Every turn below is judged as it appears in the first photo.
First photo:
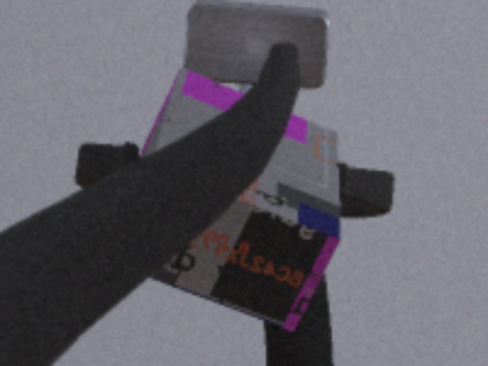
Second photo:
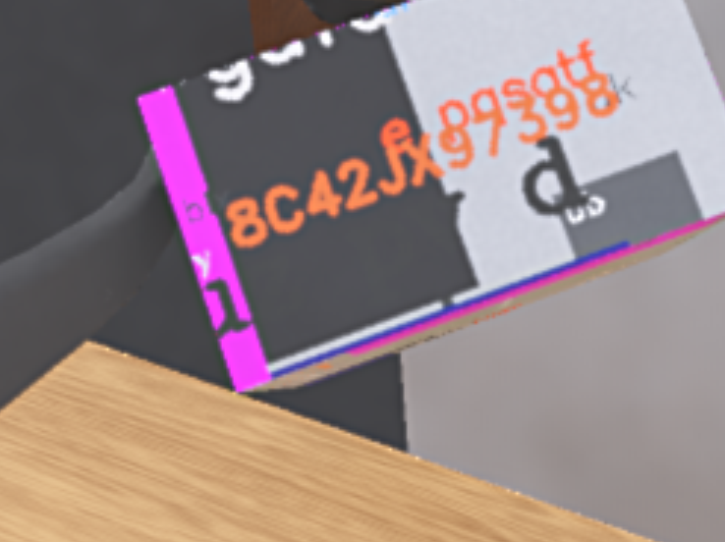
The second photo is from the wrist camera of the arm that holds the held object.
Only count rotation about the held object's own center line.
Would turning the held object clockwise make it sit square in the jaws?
no
